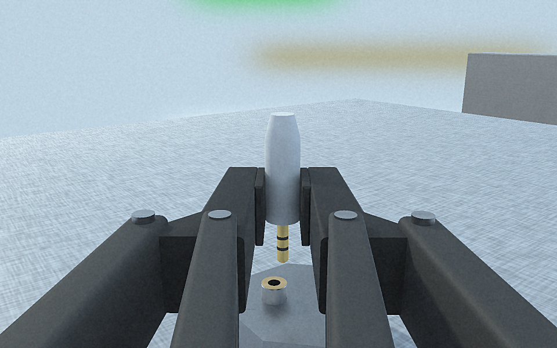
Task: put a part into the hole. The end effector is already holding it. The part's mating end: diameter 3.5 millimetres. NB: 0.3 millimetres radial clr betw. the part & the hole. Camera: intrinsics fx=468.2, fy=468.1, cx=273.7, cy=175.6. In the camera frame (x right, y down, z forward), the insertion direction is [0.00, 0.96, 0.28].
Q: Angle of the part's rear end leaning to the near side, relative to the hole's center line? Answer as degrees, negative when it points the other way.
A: 0
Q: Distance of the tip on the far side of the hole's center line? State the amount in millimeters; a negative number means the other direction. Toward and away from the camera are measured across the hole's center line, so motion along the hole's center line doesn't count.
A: -3.4
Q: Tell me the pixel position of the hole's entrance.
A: (274, 282)
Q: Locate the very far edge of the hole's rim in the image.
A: (274, 279)
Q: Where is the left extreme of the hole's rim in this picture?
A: (267, 282)
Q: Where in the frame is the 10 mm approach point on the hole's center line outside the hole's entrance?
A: (274, 254)
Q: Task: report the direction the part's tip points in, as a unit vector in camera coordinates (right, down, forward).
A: [0.01, 0.96, 0.29]
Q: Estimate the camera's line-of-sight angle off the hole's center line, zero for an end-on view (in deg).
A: 61°
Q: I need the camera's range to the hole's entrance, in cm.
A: 15.5 cm
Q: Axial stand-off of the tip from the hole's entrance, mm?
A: 9.4 mm
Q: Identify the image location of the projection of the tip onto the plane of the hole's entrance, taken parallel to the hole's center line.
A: (282, 288)
